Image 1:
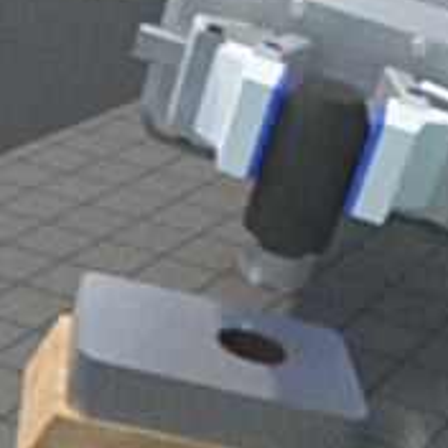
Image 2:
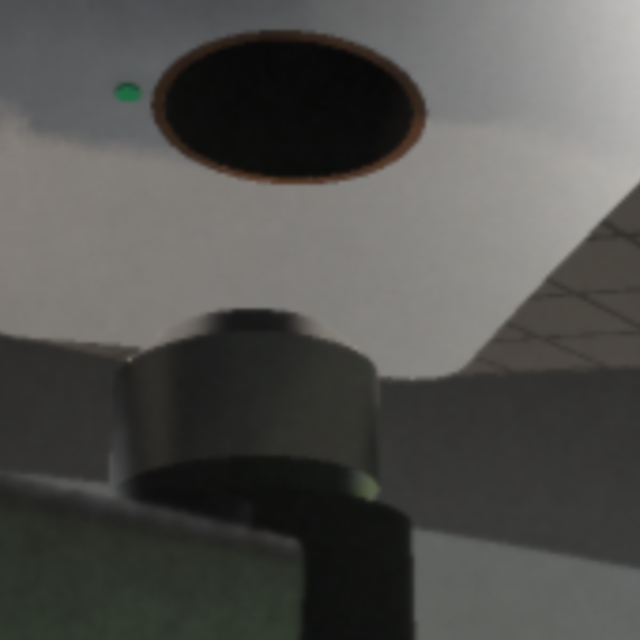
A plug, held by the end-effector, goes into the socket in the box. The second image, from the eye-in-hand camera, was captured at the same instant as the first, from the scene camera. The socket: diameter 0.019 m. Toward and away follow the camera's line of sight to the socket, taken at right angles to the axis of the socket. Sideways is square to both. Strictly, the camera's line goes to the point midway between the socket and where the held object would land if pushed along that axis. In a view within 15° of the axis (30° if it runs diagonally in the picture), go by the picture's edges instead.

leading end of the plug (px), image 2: (246, 345)
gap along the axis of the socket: 19.6 mm
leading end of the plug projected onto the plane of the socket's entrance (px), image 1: (247, 345)
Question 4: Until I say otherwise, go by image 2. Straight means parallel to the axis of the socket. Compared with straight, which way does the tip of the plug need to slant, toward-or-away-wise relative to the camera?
Away from the camera
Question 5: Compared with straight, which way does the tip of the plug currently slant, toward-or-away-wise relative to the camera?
Toward the camera
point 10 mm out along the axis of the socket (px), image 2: (269, 223)
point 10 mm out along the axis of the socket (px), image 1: (262, 313)
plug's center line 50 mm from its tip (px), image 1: (331, 98)
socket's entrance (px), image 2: (288, 113)
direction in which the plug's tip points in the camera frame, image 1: [-0.24, 0.79, 0.57]
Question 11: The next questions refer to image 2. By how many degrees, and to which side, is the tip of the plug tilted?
4.6° to the left
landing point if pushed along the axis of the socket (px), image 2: (281, 120)
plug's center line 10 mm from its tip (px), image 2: (243, 479)
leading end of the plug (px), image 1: (270, 279)
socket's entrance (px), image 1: (251, 346)
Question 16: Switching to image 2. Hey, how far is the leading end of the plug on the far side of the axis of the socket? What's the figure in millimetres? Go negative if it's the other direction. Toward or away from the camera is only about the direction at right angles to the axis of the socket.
0.9
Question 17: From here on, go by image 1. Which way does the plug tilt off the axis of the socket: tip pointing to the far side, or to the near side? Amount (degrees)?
far side, 5.1 deg
